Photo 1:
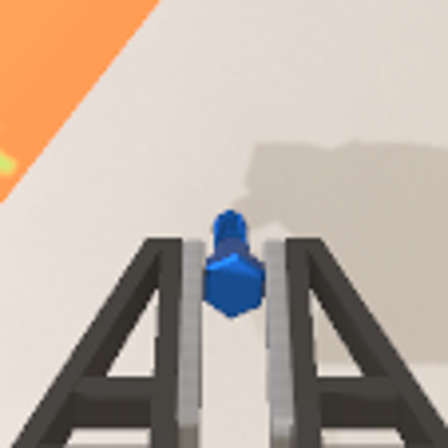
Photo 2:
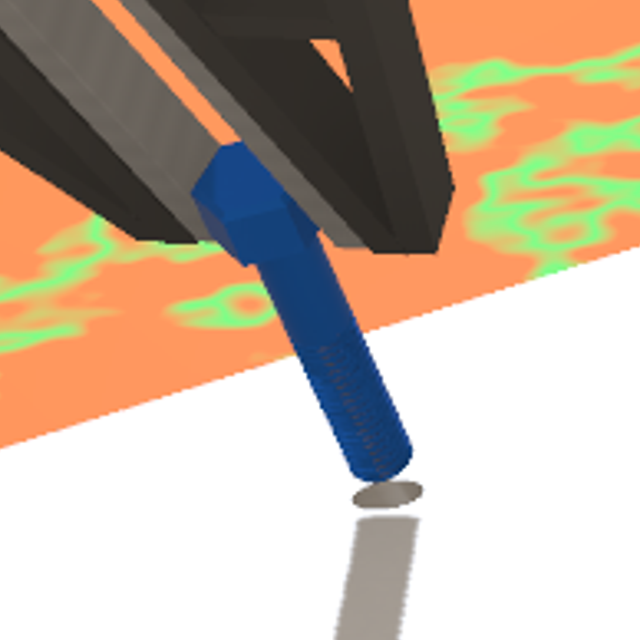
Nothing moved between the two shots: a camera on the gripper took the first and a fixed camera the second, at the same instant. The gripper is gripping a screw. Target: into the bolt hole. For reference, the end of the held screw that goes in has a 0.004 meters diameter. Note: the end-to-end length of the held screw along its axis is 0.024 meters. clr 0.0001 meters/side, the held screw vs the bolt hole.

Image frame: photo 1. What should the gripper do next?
Tilt the screw's upper end 25° up in the image, pivoting on its bottom. Then push it straight in.
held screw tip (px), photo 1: x=230, y=226
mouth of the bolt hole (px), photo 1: x=230, y=228
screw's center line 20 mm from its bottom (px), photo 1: x=233, y=276
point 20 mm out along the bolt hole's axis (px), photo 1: x=230, y=199
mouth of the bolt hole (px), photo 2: x=387, y=494
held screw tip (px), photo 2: x=381, y=459
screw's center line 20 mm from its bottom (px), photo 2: x=273, y=222
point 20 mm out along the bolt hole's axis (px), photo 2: x=339, y=175
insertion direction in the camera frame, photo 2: [0.08, 0.93, 0.36]
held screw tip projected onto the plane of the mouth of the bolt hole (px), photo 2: x=387, y=495
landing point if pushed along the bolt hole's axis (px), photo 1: x=230, y=229
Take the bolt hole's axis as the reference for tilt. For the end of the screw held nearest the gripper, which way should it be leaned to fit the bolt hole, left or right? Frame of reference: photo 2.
right
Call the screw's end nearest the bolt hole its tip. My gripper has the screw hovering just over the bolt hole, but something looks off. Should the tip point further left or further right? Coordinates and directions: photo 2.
Further left.
